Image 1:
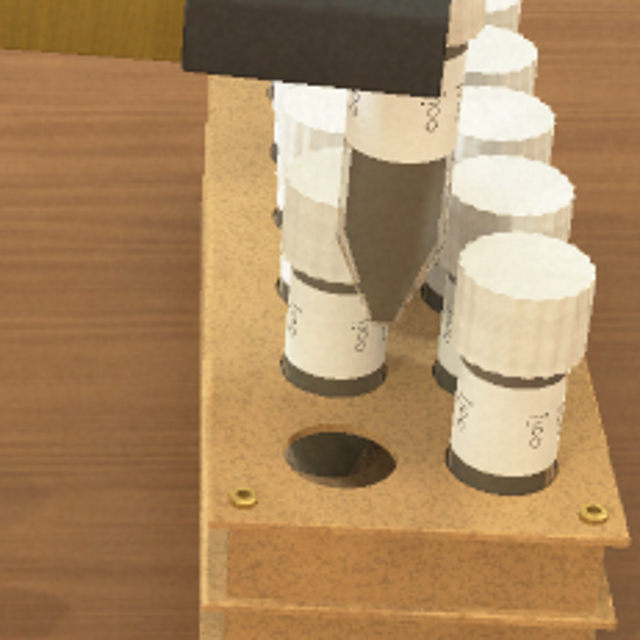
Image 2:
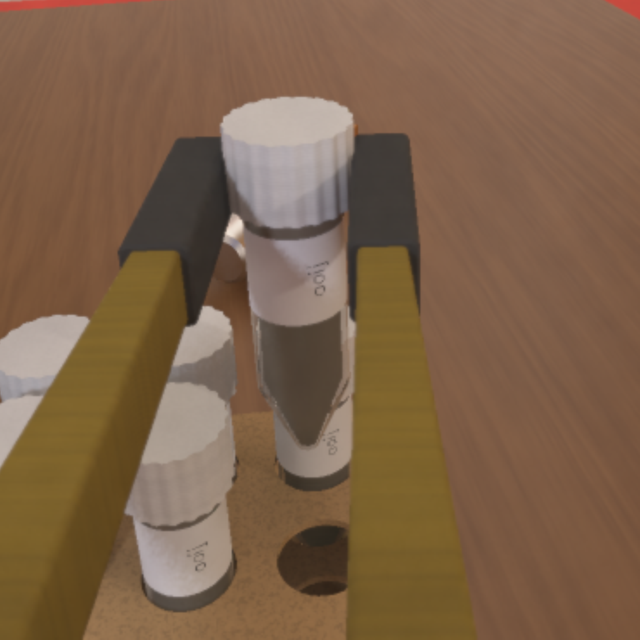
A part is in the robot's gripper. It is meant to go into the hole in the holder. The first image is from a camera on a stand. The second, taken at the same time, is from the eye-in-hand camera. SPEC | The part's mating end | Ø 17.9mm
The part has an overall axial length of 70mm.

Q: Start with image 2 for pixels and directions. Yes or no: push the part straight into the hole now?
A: No. Shift the part 1.7 mm to the right and 4.9 mm toward the viewer. Then guide it straight in.
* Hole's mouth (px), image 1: (340, 455)
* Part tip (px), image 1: (381, 321)
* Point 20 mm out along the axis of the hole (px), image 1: (349, 355)
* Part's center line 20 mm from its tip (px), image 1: (392, 215)
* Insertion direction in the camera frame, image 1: [-0.05, 0.88, 0.48]
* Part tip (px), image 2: (307, 442)
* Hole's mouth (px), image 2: (323, 555)
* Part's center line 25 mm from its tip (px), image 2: (301, 339)
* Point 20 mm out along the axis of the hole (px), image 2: (318, 482)
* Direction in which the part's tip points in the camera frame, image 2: [0.02, 0.91, 0.41]
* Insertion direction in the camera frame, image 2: [0.02, 0.91, 0.41]
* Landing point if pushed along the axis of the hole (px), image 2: (314, 537)
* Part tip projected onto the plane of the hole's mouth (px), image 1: (368, 451)
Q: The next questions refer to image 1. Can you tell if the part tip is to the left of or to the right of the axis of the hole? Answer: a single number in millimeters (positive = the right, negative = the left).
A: 4.7
